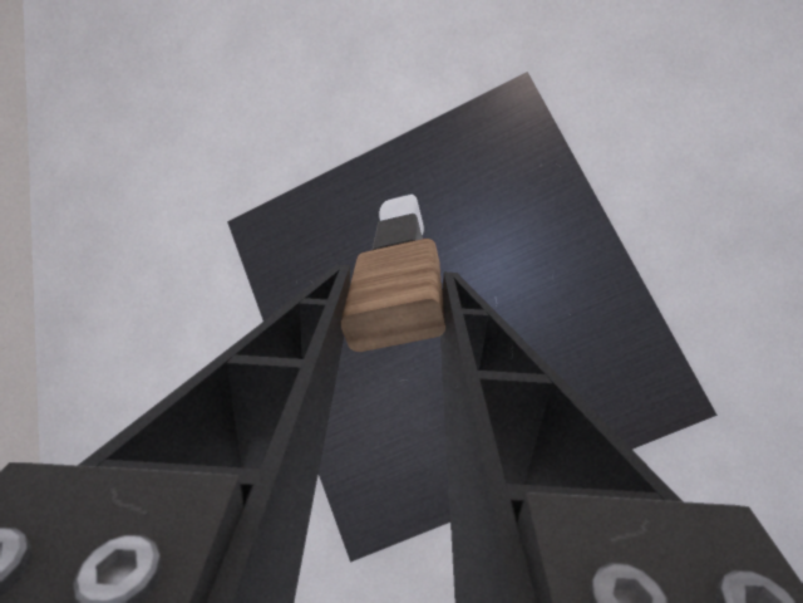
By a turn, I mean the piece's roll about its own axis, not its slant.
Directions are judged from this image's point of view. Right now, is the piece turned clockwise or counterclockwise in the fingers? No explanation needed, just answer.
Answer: Counterclockwise
